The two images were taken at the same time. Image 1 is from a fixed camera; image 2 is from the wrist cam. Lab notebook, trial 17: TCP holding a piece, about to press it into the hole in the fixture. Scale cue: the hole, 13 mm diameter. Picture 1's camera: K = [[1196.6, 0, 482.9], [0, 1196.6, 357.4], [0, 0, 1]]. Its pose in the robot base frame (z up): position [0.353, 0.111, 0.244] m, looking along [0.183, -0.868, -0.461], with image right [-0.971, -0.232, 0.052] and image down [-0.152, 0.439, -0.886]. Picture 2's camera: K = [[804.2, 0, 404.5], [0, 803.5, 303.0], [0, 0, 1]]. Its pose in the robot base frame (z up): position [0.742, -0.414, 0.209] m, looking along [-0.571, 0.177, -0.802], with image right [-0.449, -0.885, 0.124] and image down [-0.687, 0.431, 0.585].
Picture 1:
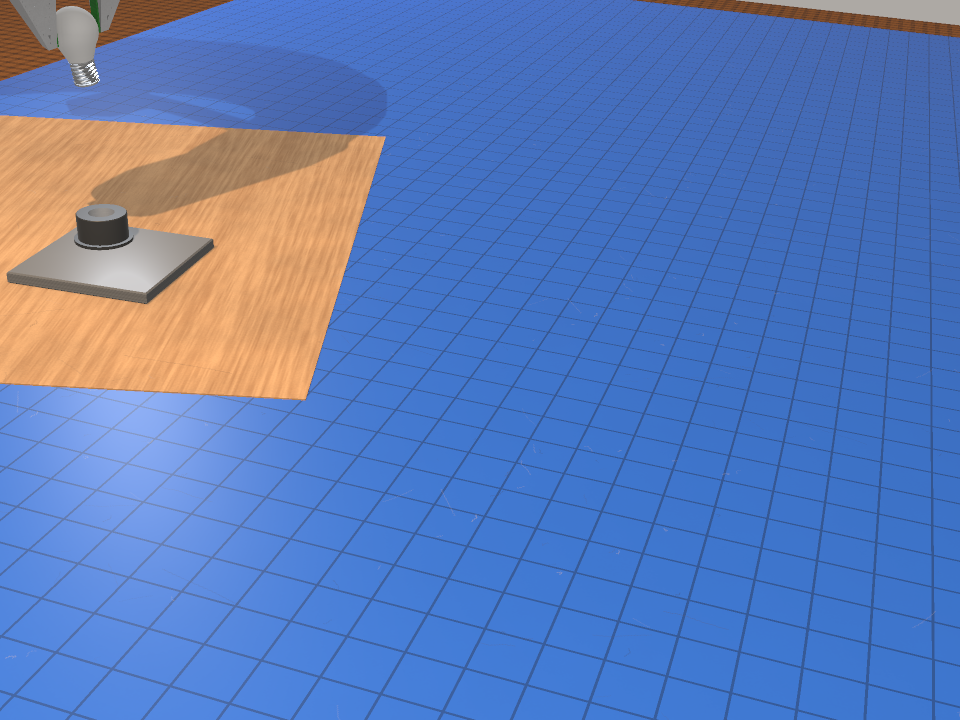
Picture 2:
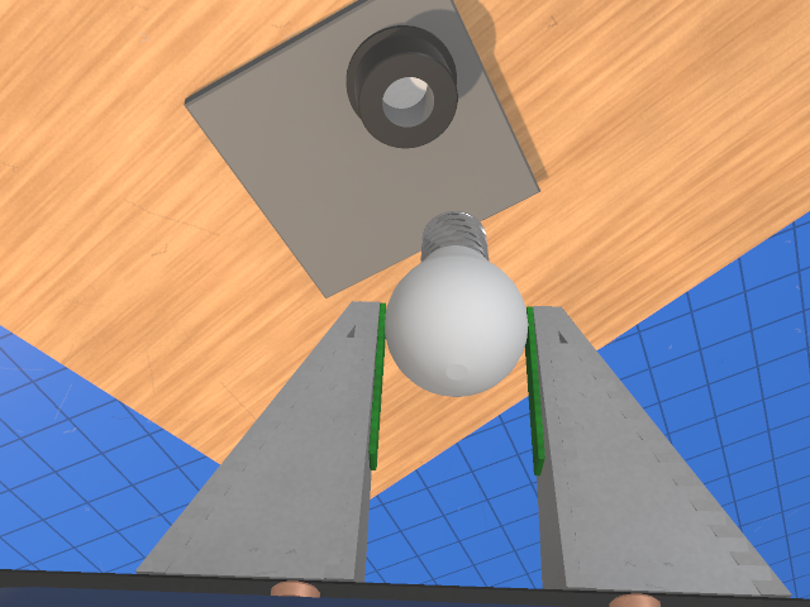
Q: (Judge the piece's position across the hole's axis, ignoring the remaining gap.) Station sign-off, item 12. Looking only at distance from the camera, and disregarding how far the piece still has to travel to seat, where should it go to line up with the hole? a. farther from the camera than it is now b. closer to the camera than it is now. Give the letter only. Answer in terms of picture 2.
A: a
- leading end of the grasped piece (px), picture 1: (87, 82)
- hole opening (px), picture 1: (101, 212)
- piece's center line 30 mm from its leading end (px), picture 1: (71, 21)
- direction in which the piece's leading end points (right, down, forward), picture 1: [0.05, 0.82, 0.57]
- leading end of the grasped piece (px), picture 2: (454, 237)
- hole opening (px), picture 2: (408, 102)
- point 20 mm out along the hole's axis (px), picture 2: (419, 136)
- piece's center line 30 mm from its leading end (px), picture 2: (456, 342)
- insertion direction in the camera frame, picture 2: [-0.12, -0.58, 0.80]
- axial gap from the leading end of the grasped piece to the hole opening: 65.8 mm
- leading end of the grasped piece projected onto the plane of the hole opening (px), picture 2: (408, 99)
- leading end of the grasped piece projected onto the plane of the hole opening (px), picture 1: (100, 212)
